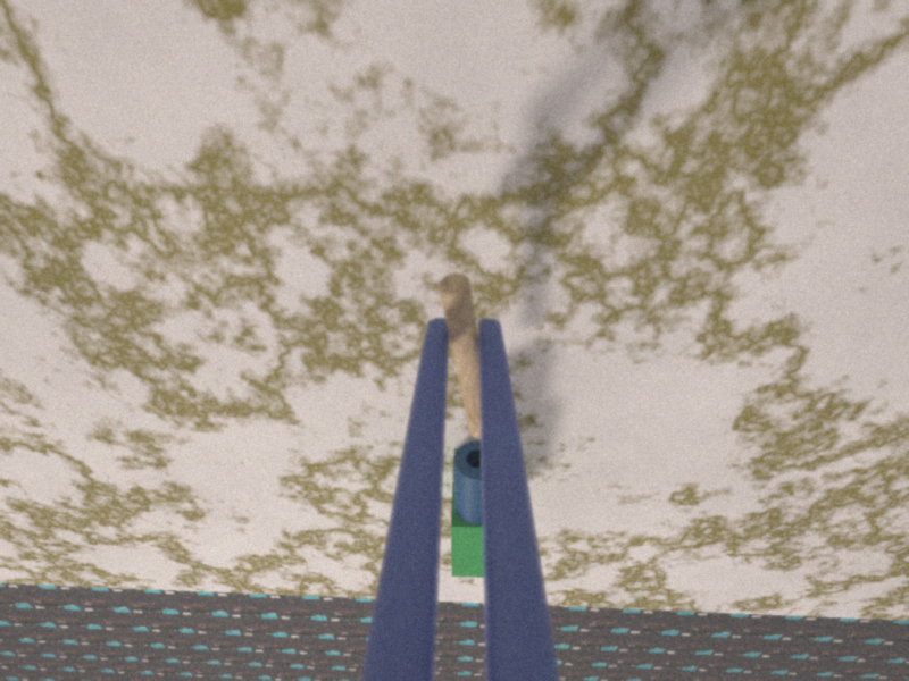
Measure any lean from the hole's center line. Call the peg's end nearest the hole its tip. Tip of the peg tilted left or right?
Right
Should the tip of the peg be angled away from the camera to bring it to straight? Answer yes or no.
no
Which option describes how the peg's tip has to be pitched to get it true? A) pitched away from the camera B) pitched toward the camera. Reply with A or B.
B
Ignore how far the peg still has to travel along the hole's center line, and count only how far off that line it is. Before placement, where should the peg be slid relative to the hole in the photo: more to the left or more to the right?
It should be slid more to the left.
